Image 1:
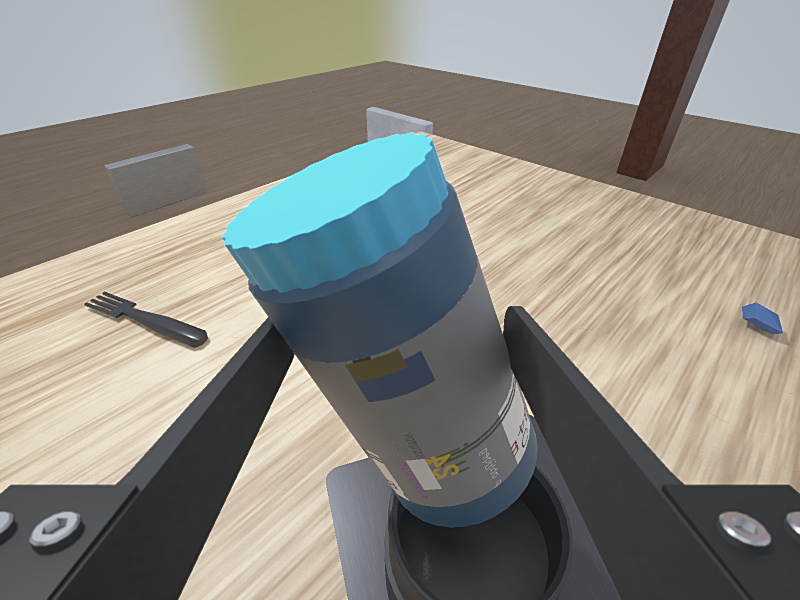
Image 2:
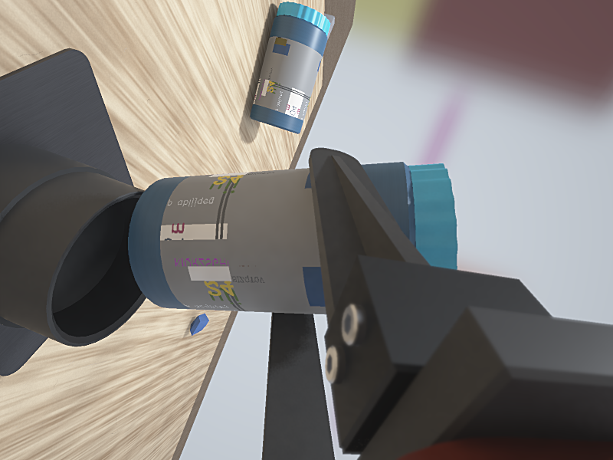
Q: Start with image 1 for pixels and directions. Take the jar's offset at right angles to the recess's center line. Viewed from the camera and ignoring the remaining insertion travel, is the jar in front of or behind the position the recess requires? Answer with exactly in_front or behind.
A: behind
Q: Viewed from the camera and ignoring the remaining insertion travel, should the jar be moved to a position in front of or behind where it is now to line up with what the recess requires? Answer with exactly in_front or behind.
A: in_front
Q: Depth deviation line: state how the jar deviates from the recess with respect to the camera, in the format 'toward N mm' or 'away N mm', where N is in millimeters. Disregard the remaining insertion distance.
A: away 17 mm
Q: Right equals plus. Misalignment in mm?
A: -11 mm
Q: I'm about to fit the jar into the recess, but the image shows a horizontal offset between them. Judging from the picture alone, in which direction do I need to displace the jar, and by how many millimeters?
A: Right, 11 mm.
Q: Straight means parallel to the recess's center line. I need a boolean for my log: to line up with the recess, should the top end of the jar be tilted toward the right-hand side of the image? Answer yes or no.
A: yes
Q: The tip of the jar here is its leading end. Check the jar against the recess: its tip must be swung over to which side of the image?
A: Left
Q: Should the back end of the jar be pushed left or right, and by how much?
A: Right, 22°
